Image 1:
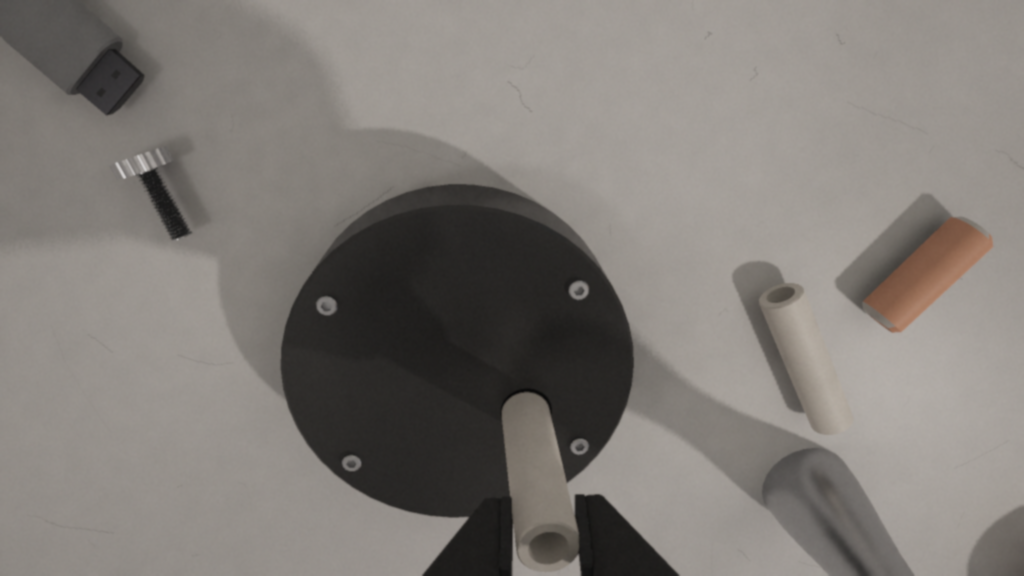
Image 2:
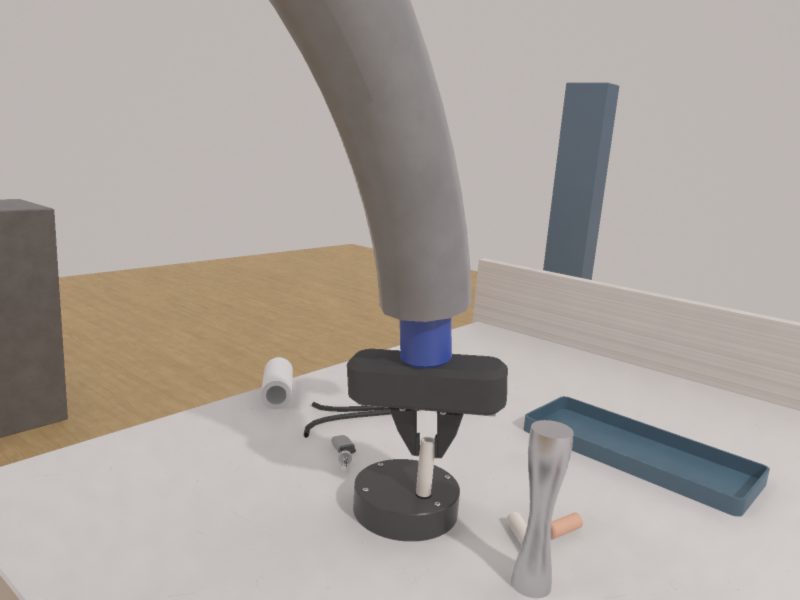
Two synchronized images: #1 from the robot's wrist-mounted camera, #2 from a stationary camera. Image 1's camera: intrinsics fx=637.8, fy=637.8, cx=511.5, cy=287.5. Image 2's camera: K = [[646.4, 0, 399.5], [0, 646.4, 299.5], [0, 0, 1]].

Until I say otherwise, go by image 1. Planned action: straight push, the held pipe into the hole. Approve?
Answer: Yes. It's lined up and straight, so slide it straight in.
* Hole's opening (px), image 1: (526, 411)
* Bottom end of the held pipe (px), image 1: (525, 413)
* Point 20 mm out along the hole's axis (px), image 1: (532, 453)
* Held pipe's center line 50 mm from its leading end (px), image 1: (547, 544)
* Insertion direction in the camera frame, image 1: [-0.06, -0.36, 0.93]
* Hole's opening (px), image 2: (423, 494)
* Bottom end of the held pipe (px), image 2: (423, 492)
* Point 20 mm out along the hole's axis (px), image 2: (425, 474)
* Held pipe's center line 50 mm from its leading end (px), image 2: (428, 441)
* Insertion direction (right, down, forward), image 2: [-0.07, 0.97, 0.25]
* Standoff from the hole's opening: 1.5 mm
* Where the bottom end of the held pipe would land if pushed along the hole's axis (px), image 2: (423, 494)
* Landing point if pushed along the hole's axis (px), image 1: (525, 410)

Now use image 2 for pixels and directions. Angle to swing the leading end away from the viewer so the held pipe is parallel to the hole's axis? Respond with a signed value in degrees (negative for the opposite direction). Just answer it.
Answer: 0

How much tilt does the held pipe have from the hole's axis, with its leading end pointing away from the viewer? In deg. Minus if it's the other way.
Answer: 0
